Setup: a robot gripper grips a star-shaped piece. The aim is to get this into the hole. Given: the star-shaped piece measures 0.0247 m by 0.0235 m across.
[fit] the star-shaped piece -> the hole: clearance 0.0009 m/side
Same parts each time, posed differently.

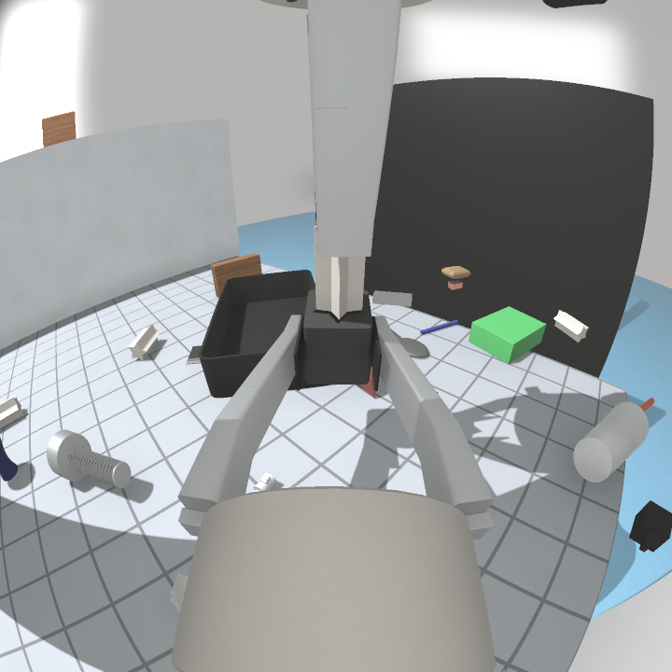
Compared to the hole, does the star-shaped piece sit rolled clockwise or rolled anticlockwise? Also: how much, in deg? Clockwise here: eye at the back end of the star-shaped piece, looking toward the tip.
0 degrees
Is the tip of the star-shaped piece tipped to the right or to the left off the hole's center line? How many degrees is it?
0 degrees
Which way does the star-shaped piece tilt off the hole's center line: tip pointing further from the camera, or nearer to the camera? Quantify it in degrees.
0 degrees
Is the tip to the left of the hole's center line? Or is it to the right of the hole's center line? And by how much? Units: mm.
1 mm right

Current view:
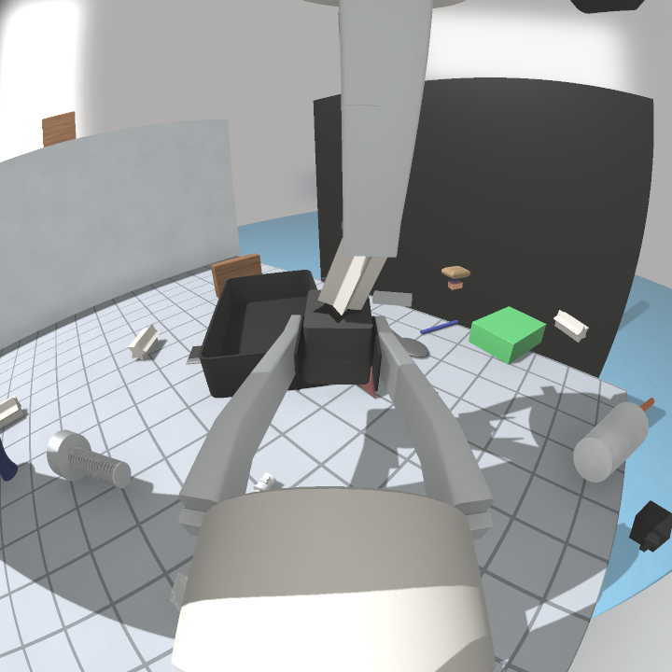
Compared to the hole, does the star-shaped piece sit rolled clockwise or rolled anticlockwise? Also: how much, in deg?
7 degrees anticlockwise
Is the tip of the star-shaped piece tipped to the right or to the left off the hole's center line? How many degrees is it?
19 degrees left
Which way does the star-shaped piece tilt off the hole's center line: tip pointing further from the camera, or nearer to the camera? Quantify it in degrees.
1 degree further
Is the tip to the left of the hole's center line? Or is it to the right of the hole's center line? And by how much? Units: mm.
0 mm

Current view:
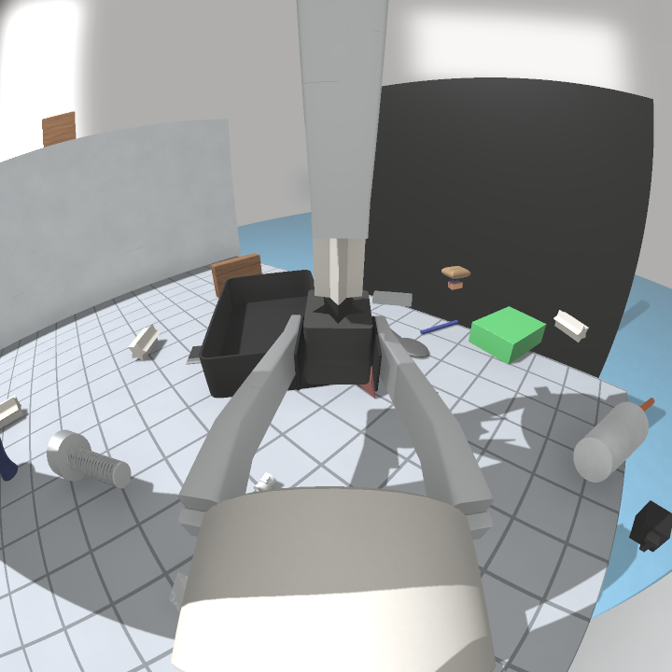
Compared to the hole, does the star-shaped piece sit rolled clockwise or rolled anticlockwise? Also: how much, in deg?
0 degrees
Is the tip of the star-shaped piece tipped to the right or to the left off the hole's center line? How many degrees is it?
0 degrees
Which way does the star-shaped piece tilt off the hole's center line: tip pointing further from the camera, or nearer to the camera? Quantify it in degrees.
0 degrees
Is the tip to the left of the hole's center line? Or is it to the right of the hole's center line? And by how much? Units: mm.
0 mm

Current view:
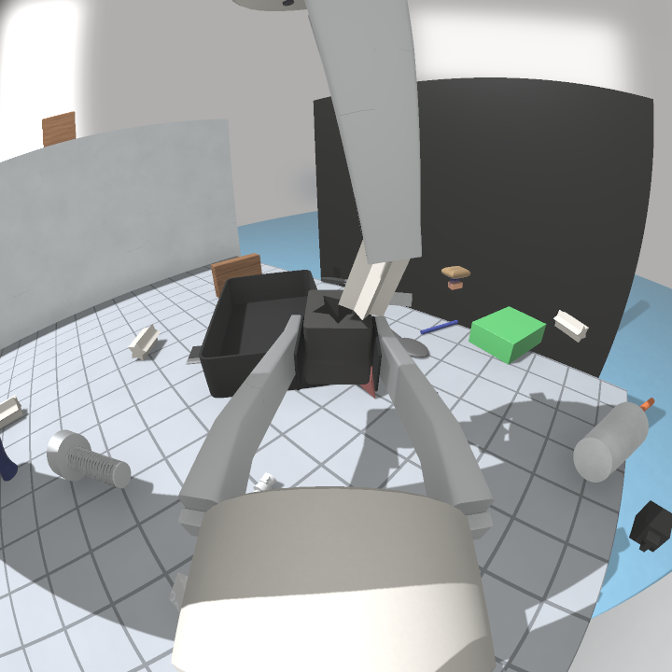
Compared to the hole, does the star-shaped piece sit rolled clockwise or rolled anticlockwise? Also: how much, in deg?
1 degree anticlockwise
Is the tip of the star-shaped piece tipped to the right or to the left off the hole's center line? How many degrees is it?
17 degrees left
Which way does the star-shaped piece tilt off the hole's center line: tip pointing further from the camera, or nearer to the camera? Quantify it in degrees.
3 degrees nearer
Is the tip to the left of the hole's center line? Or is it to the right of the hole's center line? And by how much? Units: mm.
12 mm right

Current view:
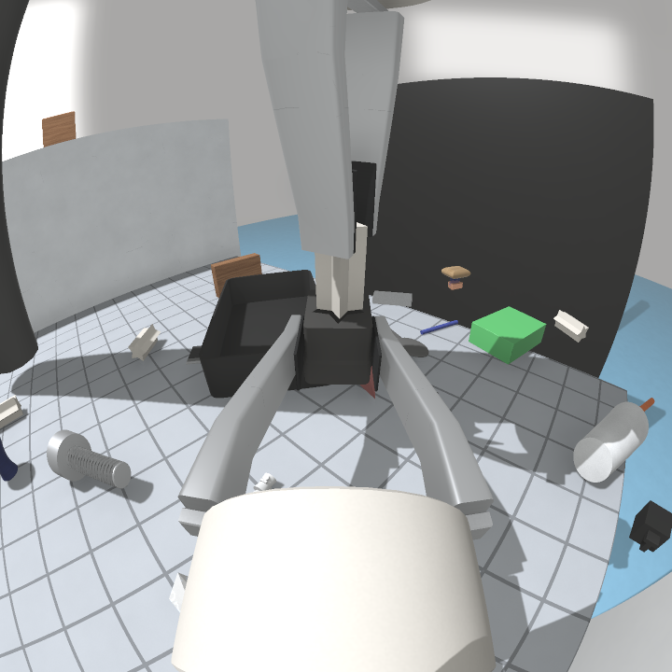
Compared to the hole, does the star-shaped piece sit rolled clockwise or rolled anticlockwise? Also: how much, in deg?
0 degrees
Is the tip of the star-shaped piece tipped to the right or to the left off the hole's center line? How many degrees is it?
0 degrees
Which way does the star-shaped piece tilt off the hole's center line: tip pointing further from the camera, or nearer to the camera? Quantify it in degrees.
0 degrees
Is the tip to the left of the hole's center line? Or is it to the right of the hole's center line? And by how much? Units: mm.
1 mm right

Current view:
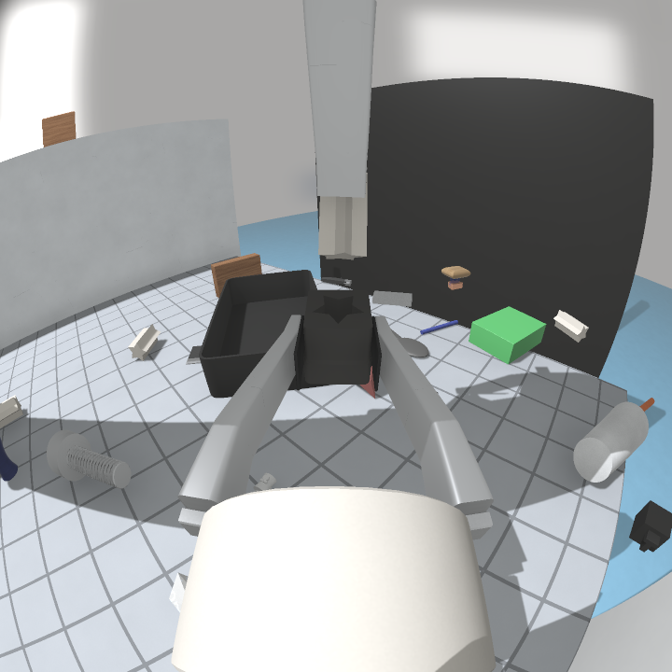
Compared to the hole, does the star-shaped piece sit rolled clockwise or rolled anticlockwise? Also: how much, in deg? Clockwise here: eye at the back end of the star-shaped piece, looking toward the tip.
5 degrees anticlockwise
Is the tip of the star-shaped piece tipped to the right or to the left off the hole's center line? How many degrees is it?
0 degrees
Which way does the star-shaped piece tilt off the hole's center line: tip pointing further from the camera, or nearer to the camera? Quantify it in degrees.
34 degrees nearer
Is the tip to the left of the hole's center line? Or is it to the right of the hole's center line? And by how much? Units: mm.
2 mm right

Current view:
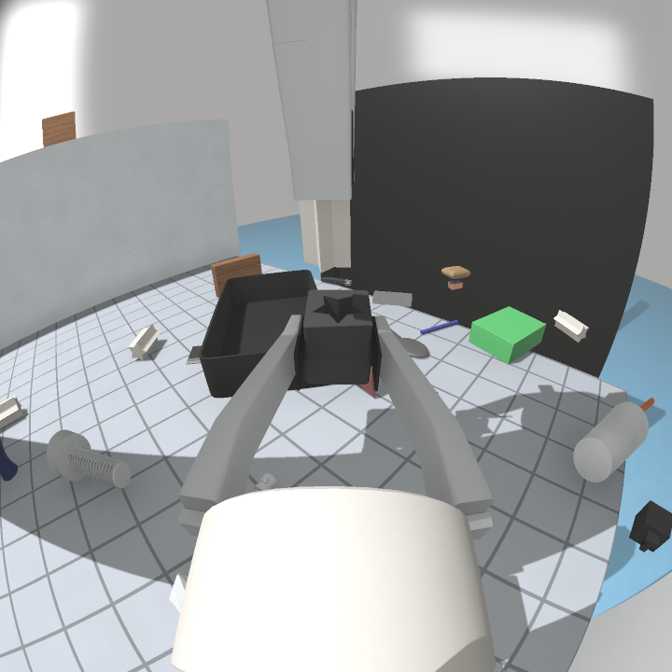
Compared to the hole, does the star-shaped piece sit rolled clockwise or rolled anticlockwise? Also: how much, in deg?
17 degrees clockwise
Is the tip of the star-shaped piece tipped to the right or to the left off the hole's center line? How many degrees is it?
2 degrees right
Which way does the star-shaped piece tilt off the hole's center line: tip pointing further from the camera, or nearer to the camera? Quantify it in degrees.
1 degree further
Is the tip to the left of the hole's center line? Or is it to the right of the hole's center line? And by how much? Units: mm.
5 mm left

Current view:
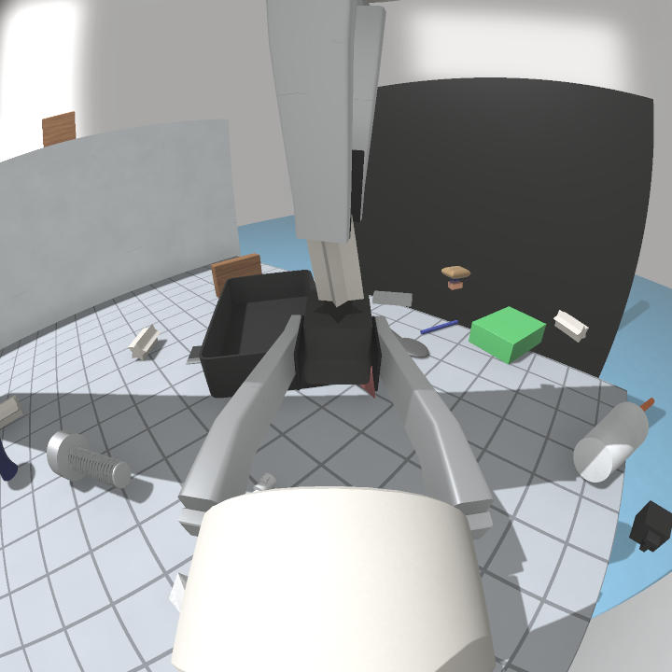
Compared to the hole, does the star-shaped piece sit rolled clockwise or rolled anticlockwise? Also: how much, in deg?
14 degrees clockwise
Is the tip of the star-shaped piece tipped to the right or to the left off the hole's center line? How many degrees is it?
10 degrees right
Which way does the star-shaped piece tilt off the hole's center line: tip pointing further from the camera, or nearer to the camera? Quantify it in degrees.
8 degrees nearer
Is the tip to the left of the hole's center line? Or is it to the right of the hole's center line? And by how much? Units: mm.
2 mm right
